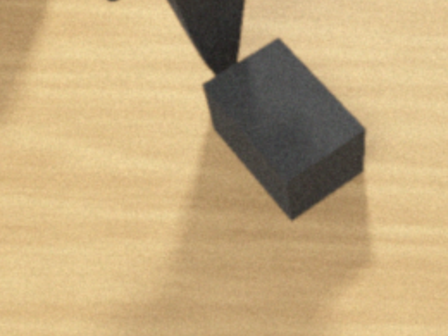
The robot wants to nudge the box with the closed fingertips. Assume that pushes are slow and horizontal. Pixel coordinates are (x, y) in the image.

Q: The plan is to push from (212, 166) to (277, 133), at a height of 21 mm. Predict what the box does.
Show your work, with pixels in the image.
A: In the image, it goes mostly right.
The center of mass is at (285, 128).
The push's line passes through the center of mass.
Pushing right, through the center of mass, slides it with almost no turn.
Answer: It slides along with almost no turn.
